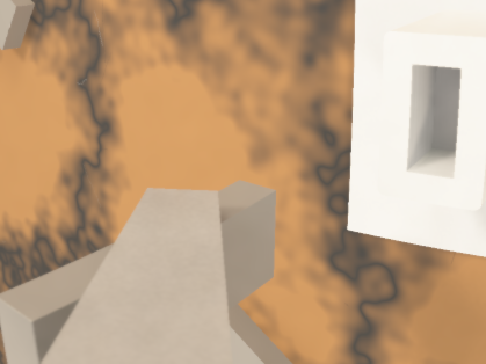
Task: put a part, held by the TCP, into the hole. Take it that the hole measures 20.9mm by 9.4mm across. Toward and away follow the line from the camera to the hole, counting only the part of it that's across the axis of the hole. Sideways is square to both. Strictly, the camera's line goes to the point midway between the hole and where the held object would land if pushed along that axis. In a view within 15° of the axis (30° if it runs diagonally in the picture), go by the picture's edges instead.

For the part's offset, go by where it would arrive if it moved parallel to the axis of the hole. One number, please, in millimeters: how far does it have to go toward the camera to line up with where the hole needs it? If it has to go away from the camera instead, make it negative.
+41.3 mm

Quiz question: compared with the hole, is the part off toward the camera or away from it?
Away from it

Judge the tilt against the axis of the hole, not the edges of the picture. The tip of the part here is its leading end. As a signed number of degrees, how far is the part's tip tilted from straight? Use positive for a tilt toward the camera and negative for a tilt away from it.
+2°

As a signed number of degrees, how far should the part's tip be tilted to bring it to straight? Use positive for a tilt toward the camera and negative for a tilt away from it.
-2°
